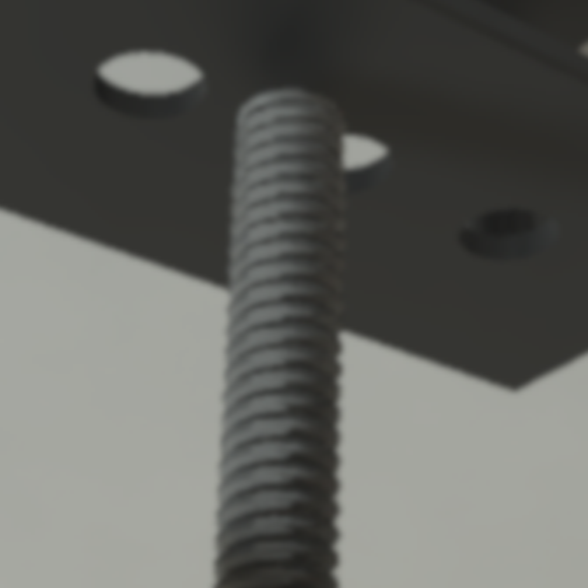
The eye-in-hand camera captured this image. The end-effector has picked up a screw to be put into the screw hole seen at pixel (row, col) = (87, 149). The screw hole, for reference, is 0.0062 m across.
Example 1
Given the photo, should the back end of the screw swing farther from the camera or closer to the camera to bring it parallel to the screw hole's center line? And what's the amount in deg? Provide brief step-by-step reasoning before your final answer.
If it were straight, the screw would be seen about 55° from end-on
It's seen about 54° from end-on
Its back end leans 55 - 54 = 1° closer to the camera, so its tip points farther from the camera
So: Farther, 1°
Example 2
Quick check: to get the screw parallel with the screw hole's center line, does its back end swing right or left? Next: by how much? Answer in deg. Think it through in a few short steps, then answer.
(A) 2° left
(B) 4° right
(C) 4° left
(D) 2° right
Tip at [291, 118]
20 mm back along its center line: [280, 457]
If it were straight, that would be at [294, 461]
The difference has a component of 14.8 px left
At about 20.9 px/mm, that's 14.8 / 20.9 = 0.7 mm
Its back end leans asin(0.7 / 20) = 2° that way, so its tip points right
So: D
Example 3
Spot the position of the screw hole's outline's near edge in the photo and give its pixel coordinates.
[148, 53]
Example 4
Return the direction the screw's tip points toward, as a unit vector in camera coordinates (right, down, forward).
[0.03, -0.80, 0.60]
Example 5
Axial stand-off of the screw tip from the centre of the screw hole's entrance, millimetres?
2.1 mm
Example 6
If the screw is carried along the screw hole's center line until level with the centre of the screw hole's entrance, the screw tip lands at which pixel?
[290, 87]
